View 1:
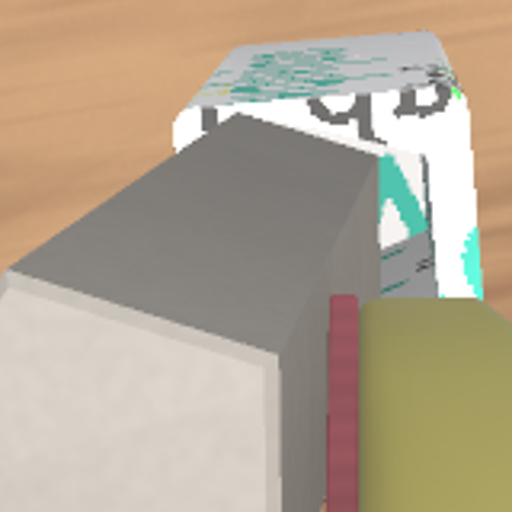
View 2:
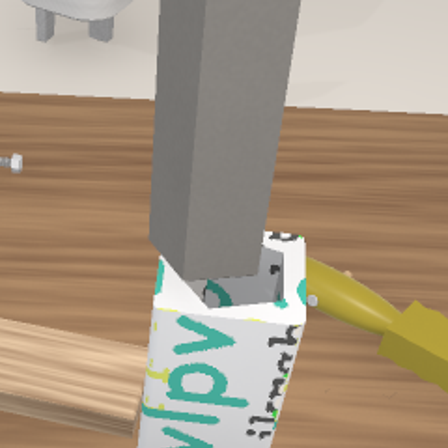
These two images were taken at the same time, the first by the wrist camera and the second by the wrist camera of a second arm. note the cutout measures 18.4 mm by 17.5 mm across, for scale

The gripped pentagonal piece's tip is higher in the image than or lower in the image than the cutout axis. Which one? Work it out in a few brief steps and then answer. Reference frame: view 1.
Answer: Tip at (278, 229), cutout at (330, 238)
Gap along the axis ≈ 2.6 mm
Pushed straight in, it lands at (279, 225)
Its miss has a component of 12.8 px toward the top of the picture
Scale that way ≈ 13.14 px/mm
Offset = 12.8 / 13.14 = 1.0 mm
Answer: Higher

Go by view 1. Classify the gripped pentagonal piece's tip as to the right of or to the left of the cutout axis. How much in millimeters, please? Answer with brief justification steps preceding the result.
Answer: Tip at (278, 229), cutout at (330, 238)
Gap along the axis ≈ 2.6 mm
Pushed straight in, it lands at (279, 225)
Its miss has a component of 51.0 px left
Scale that way ≈ 13.17 px/mm
Offset = 51.0 / 13.17 = 3.9 mm
Answer: Left, 3.9 mm

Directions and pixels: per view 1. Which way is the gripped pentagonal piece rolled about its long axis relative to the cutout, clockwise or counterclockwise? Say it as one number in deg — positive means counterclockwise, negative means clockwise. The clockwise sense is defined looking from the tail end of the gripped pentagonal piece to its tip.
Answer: -4

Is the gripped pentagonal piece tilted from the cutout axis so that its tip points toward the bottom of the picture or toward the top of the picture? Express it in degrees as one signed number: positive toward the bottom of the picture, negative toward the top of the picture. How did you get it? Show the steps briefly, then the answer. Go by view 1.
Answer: Tip at (278, 229)
50 mm back along its center line: (207, 328)
If it were straight, that would be at (247, 348)
The difference has a component of 20.0 px toward the top of the picture
At about 17.83 px/mm, that's 20.0 / 17.83 = 1.1 mm
Its tail end leans asin(1.1 / 50) = 1° that way, so its tip points toward the bottom of the picture
Answer: +1

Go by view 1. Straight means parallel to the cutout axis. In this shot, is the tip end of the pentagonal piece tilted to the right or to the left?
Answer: It's tilted to the right.
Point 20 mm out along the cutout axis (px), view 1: (326, 277)
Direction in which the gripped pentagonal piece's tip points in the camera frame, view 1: [0.04, 0.00, 1.00]
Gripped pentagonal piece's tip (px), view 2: (209, 249)
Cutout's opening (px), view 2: (231, 270)
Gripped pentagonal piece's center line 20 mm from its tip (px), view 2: (222, 128)
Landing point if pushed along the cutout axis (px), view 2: (207, 262)
